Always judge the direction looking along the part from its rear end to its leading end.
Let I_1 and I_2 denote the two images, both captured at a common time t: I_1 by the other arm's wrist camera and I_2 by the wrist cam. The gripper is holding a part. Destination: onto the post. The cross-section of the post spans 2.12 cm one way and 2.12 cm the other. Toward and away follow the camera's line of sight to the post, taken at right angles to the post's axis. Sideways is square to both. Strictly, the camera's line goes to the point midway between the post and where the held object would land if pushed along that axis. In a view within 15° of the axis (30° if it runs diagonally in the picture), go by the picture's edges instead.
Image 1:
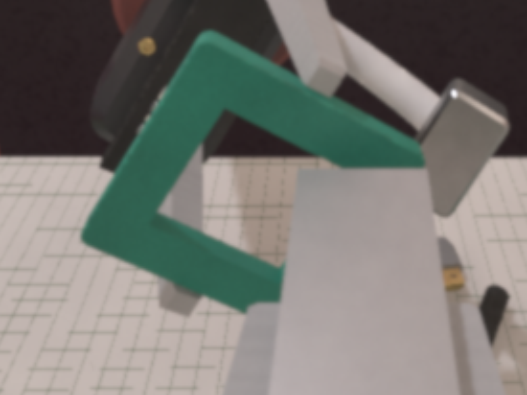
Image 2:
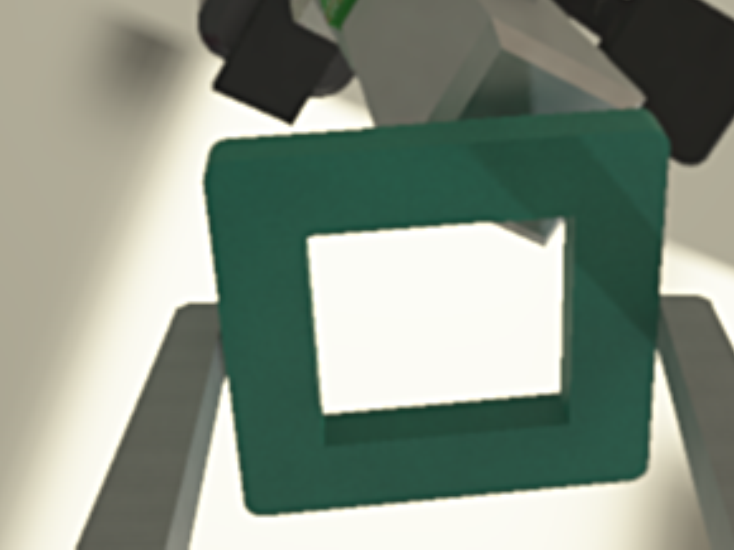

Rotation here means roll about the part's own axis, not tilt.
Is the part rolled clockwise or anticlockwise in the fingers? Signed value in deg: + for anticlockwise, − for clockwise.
0
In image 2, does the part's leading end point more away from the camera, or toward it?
Away
